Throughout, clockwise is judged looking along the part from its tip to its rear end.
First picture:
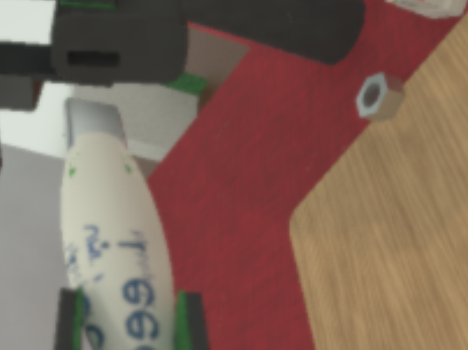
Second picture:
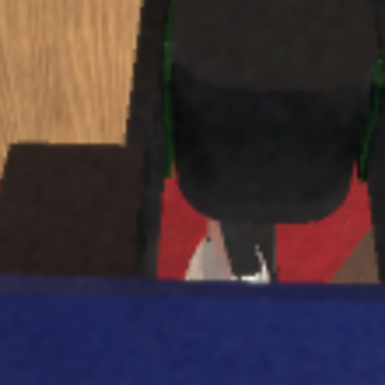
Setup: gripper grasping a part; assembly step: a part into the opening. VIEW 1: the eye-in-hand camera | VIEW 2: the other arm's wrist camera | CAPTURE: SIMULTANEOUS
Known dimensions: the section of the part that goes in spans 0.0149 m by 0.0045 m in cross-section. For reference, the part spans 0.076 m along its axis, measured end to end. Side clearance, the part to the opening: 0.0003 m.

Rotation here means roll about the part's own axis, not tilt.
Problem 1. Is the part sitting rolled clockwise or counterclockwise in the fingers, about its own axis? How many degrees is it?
counterclockwise, 16°
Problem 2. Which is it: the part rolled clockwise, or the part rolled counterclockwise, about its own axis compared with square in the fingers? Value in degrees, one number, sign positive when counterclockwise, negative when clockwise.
16
